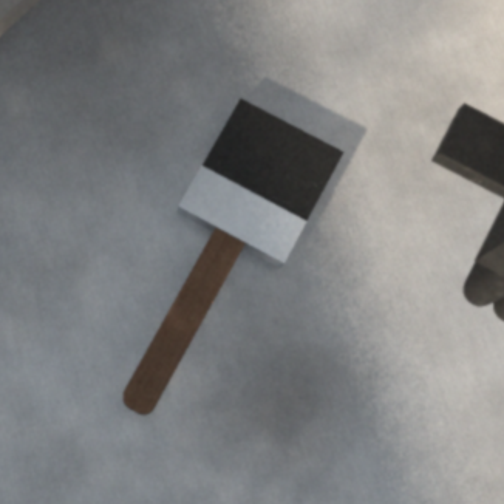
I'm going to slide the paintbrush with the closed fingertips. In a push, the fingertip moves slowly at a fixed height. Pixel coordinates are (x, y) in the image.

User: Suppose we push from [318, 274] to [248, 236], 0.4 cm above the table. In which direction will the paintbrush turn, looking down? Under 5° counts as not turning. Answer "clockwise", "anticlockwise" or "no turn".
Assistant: no turn
